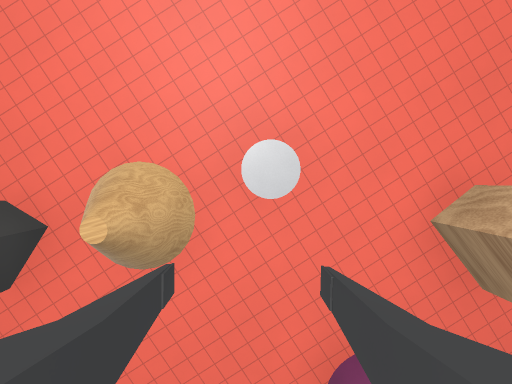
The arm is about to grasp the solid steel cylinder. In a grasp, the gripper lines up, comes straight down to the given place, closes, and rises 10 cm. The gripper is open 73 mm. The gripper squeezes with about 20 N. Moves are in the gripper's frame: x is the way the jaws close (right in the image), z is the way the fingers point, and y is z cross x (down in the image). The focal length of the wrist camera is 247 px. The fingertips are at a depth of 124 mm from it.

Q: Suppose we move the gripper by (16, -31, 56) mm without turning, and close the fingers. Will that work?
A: No.
